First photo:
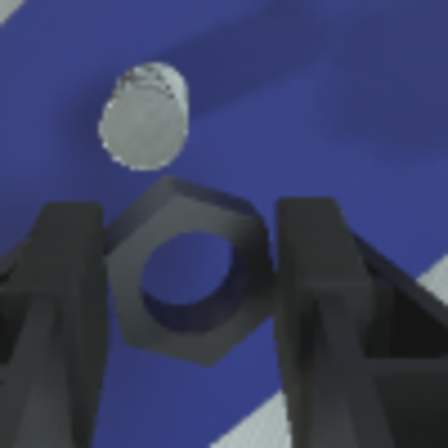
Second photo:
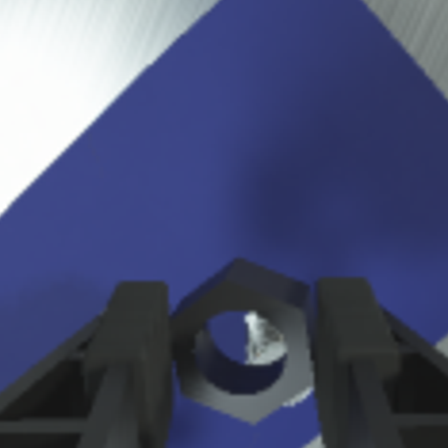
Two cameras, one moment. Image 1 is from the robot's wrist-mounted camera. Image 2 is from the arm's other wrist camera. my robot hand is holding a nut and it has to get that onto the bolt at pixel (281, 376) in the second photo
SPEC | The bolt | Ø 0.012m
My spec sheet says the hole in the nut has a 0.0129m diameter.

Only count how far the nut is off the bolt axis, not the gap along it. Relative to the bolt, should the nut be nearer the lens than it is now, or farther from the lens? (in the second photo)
Farther
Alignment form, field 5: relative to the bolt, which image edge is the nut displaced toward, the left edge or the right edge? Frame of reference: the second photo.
Left edge
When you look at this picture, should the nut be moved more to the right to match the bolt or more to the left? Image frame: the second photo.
right
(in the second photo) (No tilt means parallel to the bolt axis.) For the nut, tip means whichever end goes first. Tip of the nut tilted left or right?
Right
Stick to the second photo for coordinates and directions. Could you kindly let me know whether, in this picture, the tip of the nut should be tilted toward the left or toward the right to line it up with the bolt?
The tip should be tilted toward the left.
